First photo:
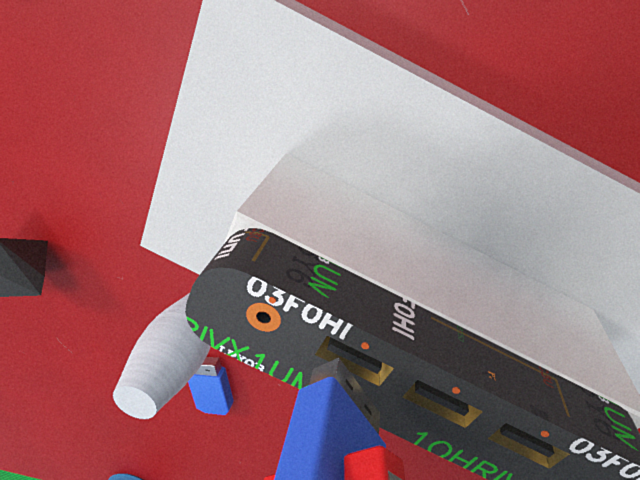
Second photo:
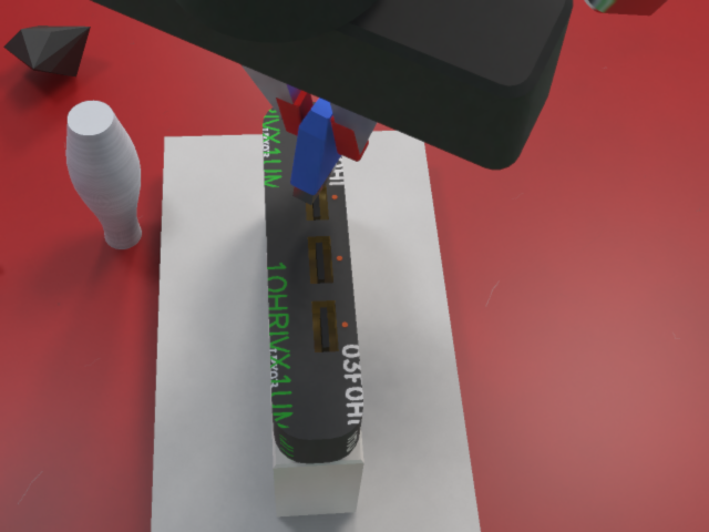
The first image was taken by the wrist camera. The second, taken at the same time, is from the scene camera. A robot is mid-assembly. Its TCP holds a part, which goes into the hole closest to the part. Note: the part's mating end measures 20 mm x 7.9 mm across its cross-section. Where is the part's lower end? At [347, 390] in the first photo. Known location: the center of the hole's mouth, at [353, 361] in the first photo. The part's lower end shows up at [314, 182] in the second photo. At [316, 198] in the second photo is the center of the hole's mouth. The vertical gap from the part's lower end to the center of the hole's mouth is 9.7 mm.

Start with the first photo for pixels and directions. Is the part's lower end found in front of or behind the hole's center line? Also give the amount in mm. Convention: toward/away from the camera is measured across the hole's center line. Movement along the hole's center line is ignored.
1 mm behind

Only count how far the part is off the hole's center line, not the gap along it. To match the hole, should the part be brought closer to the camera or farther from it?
Closer

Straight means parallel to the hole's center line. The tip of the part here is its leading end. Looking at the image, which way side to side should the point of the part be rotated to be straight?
Right

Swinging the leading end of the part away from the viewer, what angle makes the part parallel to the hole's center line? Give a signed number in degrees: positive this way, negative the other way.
-5

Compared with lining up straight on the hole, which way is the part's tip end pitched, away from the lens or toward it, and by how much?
Away from the lens, 5°

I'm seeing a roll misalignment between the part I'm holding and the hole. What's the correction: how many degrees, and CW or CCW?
31° CCW

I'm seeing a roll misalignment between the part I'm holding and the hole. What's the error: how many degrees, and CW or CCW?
31° CW
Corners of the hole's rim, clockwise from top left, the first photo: [327, 335], [394, 368], [379, 386], [314, 354]
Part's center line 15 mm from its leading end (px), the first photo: [340, 437]
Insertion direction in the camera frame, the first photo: [0.19, -0.48, 0.86]
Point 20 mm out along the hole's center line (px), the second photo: [317, 166]
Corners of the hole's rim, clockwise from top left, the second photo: [303, 177], [325, 176], [328, 219], [306, 220]
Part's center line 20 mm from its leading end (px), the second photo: [320, 149]
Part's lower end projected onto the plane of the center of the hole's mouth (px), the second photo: [314, 198]
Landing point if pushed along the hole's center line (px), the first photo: [352, 363]
